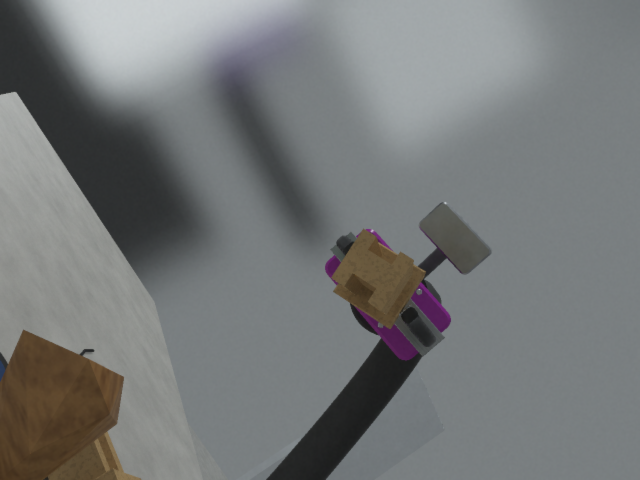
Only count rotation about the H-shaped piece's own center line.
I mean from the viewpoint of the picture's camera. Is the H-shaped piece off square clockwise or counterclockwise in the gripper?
counterclockwise
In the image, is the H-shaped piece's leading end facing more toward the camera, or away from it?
toward
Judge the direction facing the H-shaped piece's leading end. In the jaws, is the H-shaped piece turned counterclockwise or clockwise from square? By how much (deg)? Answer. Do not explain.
counterclockwise, 16°
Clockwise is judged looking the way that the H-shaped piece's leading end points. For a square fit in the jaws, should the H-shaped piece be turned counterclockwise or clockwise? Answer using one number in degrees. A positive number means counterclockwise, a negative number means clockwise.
16
